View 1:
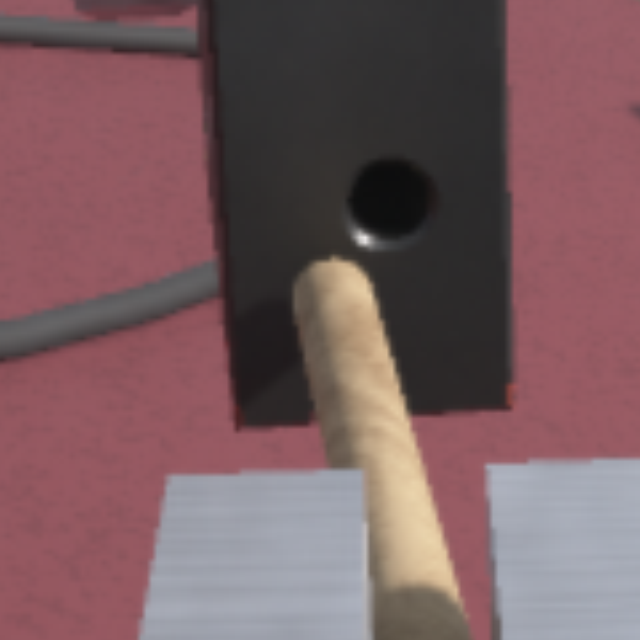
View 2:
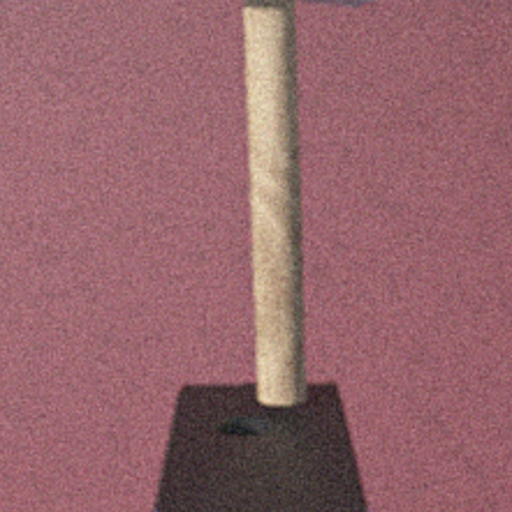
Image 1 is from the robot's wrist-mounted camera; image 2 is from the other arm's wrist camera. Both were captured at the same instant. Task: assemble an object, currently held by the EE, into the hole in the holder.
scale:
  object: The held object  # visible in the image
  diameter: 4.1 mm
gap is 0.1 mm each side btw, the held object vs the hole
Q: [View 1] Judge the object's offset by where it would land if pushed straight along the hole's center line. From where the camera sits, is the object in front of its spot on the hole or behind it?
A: behind
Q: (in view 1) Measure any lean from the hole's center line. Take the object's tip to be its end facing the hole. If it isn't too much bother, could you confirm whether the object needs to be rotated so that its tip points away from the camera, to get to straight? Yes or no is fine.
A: Yes
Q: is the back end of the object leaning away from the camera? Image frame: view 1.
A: yes
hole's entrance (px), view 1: (390, 204)
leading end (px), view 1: (331, 296)
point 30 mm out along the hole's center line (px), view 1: (466, 448)
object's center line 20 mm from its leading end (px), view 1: (376, 474)
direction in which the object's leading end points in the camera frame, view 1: [-0.13, -0.37, 0.92]
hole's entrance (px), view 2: (244, 425)
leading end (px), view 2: (282, 398)
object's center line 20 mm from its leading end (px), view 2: (275, 169)
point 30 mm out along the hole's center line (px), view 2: (236, 62)
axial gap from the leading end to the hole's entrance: 1 mm
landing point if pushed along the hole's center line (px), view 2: (282, 408)
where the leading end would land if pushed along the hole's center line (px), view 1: (330, 290)
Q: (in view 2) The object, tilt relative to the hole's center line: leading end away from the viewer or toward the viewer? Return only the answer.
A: toward
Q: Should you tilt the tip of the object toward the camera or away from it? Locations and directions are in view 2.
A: away
